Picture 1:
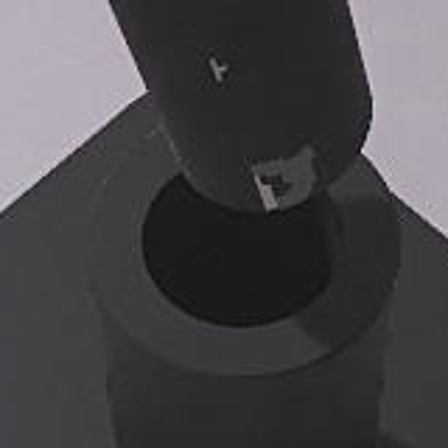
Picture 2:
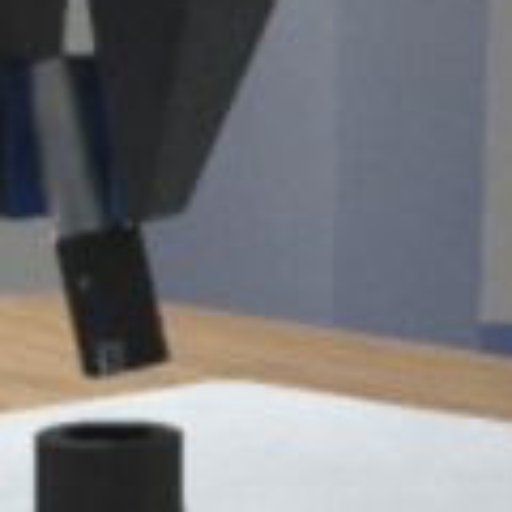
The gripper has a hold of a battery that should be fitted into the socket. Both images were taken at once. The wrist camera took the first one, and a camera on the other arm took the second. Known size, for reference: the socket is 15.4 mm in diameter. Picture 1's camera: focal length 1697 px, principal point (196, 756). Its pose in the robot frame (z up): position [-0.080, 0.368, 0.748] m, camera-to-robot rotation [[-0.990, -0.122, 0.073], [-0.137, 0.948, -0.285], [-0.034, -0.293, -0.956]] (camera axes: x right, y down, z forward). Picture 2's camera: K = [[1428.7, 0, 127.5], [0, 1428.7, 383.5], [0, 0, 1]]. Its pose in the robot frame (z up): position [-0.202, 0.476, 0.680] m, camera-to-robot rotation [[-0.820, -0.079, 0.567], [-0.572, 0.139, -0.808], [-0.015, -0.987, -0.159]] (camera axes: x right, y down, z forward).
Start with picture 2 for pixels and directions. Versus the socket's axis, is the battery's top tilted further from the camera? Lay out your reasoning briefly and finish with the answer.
If it were straight, the battery would be seen about 81° from end-on
It's seen about 87° from end-on
Its top leans 87 - 81 = 6° further from the camera, so its tip points nearer to the camera
Final answer: Yes

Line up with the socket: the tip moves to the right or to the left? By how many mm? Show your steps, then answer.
Tip at (127, 371), socket at (108, 432)
Gap along the axis ≈ 9.8 mm
Pushed straight in, it lands at (128, 431)
Its miss has a component of 19.8 px to the right
Scale that way ≈ 6.2 px/mm
Offset = 19.8 / 6.2 = 3.2 mm
Final answer: 3.2 mm left

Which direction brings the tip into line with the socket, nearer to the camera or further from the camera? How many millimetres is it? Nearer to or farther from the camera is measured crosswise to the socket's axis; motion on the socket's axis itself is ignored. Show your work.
Picture 2: tip at (127, 371), socket at (108, 432)
Picture 1: tip at (273, 126), socket at (242, 238)
Let g be the gap along the axis, d the offset away from picture 2's camera, and s the offset to the right in picture 2
s ≈ 3.2 mm
In picture 2 it looks 9.9 mm out along the axis: 0.98 g + 0.19 d = 9.9
In picture 1 it looks 7.5 mm out along the axis: 0.56 g + 0.74 d + 0.38 s = 7.5
Solving: g = 9.9 mm, d = 1.0 mm
Final answer: 1.0 mm nearer

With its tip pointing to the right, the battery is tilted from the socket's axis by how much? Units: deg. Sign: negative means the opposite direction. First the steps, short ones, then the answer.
Tip at (127, 371)
50 mm back along its center line: (60, 63)
If it were straight, that would be at (122, 52)
The difference has a component of 63.1 px to the left
At about 6.37 px/mm, that's 63.1 / 6.37 = 9.9 mm
Its top leans asin(9.9 / 50) = 11° that way, so its tip points to the right
Final answer: 11
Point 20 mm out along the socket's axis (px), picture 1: (239, 57)
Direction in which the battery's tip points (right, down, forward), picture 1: [0.26, 0.28, 0.92]
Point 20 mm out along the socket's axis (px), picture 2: (106, 309)
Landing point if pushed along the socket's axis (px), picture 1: (272, 209)
